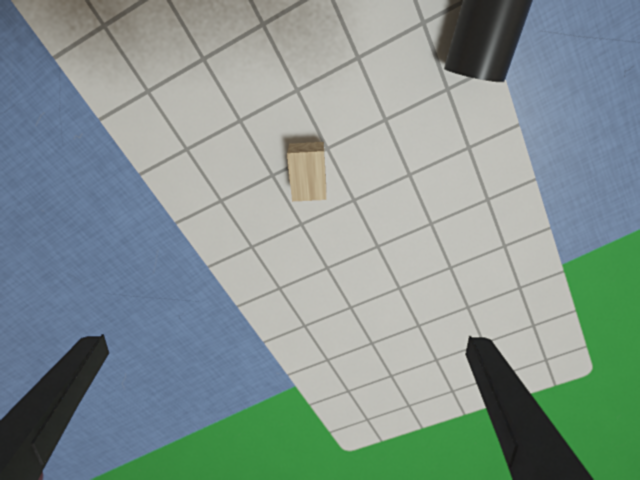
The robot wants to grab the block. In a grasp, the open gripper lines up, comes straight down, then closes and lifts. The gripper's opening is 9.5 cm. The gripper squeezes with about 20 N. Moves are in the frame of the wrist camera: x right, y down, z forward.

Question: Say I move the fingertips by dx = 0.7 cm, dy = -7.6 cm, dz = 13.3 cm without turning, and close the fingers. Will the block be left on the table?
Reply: Yes.
